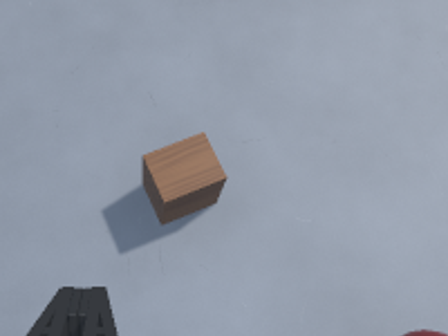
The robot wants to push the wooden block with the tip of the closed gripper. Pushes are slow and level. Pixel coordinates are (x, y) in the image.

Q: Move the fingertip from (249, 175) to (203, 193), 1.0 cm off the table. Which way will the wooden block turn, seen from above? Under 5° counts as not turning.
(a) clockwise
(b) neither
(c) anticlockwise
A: a

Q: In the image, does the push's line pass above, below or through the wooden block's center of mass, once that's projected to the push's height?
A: Below it

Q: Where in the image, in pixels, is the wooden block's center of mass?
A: (181, 180)

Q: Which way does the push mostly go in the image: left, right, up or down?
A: left
